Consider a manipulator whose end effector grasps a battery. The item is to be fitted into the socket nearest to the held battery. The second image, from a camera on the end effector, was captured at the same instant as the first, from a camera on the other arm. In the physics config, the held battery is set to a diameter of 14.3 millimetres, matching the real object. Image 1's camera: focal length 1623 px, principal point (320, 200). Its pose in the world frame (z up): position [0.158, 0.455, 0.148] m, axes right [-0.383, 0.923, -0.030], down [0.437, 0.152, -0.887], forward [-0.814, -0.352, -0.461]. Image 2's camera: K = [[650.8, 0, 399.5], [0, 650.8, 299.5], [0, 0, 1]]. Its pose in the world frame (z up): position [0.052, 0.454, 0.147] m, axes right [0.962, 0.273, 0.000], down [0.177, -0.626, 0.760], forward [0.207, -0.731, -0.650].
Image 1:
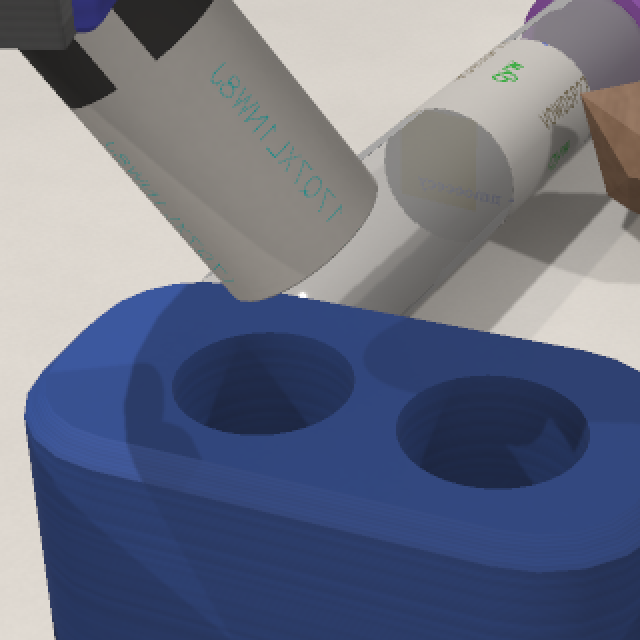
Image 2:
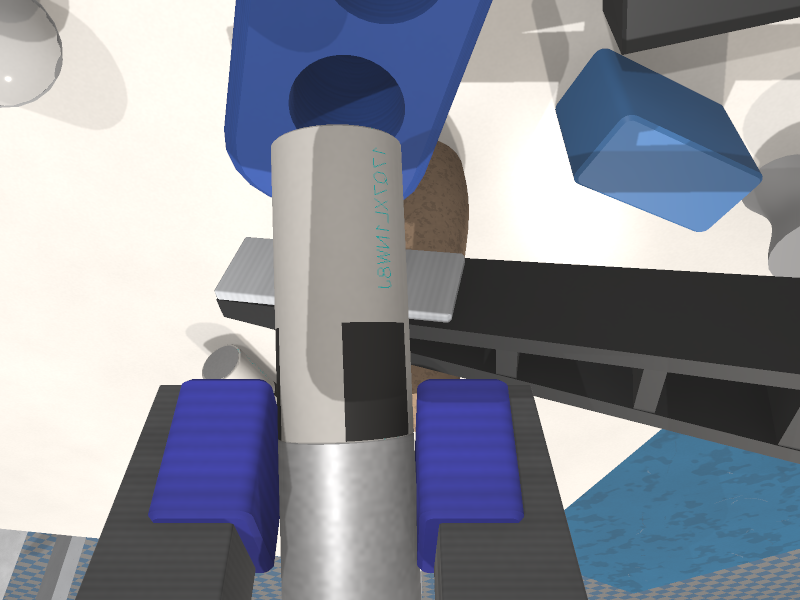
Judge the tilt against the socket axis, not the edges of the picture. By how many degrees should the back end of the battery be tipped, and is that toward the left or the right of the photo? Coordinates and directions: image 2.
7°, toward the left.

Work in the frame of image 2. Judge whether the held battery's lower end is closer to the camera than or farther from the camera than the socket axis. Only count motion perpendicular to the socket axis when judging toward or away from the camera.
Closer

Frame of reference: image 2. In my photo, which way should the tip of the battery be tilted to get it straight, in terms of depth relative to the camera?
Away from the camera

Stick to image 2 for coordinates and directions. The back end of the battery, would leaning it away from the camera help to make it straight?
No

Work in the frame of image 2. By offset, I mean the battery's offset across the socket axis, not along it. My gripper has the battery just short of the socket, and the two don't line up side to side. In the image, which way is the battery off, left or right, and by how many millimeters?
Left, 1 mm

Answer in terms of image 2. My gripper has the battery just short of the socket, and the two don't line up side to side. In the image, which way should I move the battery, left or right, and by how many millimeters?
Right, 1 mm
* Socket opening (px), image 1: (263, 381)
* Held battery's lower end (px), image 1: (306, 239)
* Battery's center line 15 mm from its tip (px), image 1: (185, 95)
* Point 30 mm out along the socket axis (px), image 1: (244, 38)
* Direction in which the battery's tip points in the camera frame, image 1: [0.59, 0.72, 0.35]
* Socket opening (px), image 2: (347, 109)
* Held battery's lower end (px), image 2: (336, 146)
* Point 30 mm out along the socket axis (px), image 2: (330, 282)
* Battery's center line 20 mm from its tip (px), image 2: (342, 326)
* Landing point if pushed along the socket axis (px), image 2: (343, 81)
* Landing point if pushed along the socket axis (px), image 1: (311, 381)
